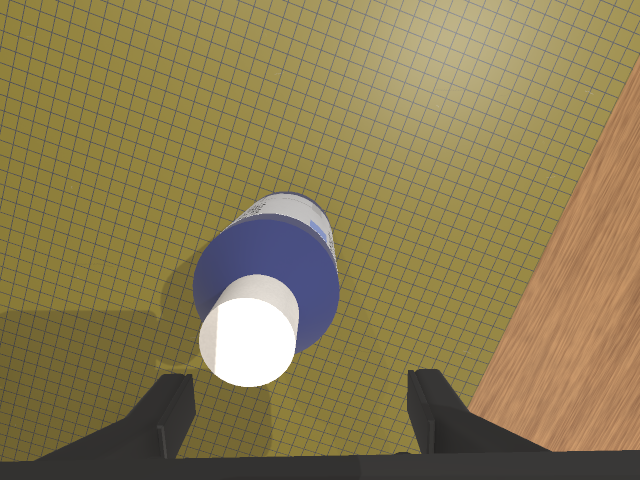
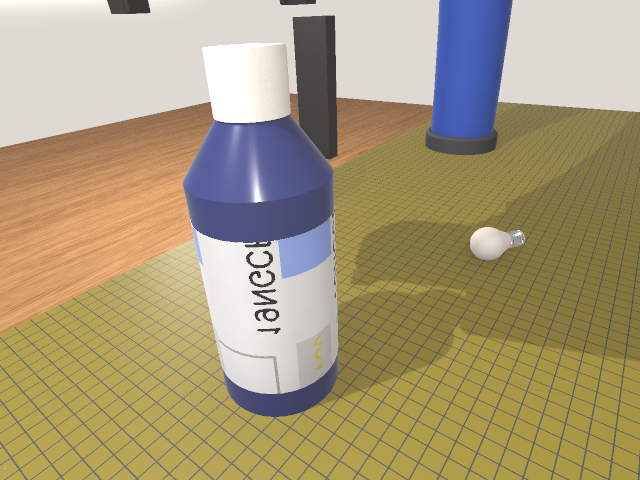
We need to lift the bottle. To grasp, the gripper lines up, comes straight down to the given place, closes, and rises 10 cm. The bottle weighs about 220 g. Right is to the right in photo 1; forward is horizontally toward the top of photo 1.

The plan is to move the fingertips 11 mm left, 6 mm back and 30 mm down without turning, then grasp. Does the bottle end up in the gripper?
No
